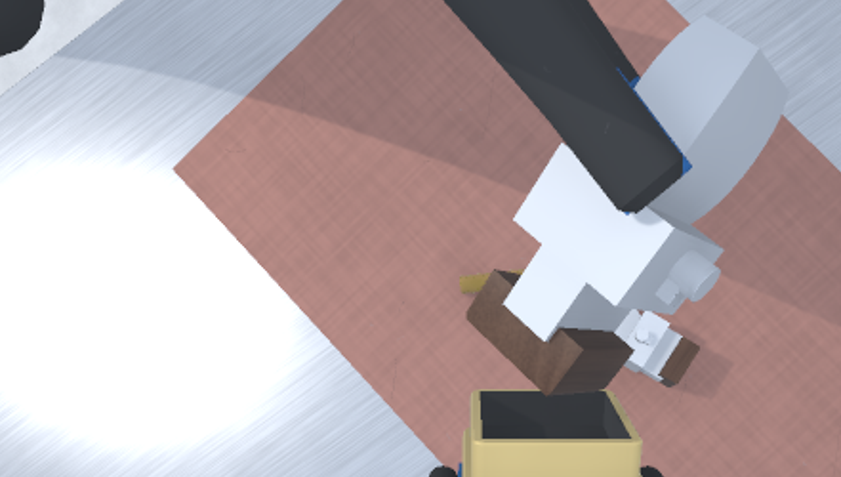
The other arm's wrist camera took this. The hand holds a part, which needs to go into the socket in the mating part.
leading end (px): [534, 356]
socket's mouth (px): [549, 413]
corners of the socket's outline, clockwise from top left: [479, 391], [605, 391], [632, 439], [482, 439]
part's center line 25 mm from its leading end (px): [618, 239]
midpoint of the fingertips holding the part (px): [666, 185]
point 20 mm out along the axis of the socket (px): [554, 302]
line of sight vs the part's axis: 72.2°
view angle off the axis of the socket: 70.0°
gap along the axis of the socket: 9 mm
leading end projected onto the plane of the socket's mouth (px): [533, 404]
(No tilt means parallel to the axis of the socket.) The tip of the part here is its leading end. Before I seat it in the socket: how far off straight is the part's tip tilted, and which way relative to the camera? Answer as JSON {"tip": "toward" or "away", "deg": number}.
{"tip": "away", "deg": 5.1}
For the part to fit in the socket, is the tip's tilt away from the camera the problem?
Yes
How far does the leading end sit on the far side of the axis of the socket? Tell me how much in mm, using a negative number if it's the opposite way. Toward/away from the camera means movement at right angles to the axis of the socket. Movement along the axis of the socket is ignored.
5
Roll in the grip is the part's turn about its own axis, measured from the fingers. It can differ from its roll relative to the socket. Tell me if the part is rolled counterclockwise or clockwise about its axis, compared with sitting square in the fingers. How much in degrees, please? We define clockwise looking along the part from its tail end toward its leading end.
22.7° clockwise
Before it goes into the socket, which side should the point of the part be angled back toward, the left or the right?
It should be angled back toward the right.
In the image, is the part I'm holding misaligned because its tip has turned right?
No
